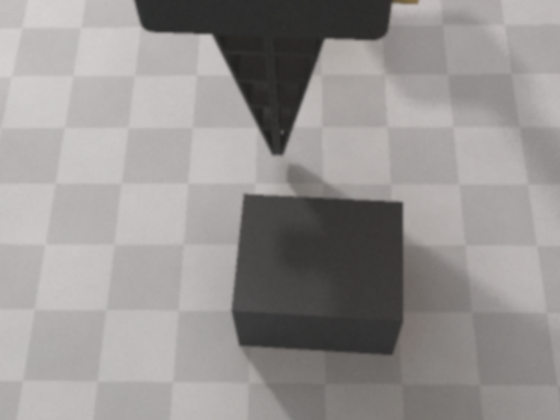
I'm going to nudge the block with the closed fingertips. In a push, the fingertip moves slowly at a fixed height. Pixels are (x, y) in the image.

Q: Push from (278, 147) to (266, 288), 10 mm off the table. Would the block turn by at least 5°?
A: Yes.
